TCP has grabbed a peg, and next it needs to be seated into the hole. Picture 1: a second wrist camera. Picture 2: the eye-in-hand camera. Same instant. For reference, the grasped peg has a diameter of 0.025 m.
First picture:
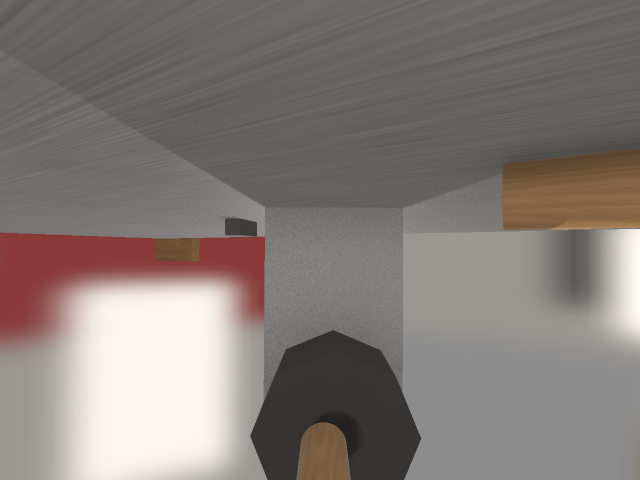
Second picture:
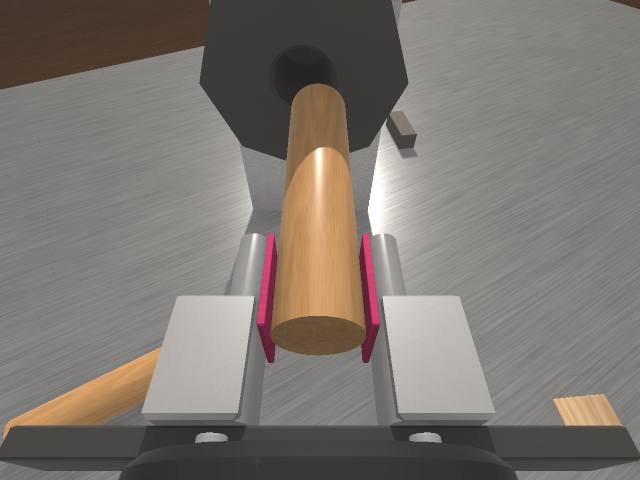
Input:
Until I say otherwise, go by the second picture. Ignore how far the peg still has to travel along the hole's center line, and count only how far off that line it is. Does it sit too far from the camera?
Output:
Yes.
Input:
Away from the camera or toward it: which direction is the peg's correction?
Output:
Toward the camera.
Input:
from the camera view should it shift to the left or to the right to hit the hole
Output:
to the left
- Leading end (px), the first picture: (323, 445)
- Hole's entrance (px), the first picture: (336, 438)
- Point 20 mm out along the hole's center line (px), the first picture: (337, 459)
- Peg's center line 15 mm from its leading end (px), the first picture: (323, 462)
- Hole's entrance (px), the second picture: (303, 81)
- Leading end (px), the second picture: (318, 110)
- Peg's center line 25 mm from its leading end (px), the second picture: (318, 142)
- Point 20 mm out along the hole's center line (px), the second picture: (301, 103)
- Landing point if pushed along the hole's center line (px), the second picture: (318, 92)
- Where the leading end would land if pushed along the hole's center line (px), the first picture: (323, 429)
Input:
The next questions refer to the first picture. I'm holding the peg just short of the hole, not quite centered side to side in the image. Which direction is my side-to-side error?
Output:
Leftward.
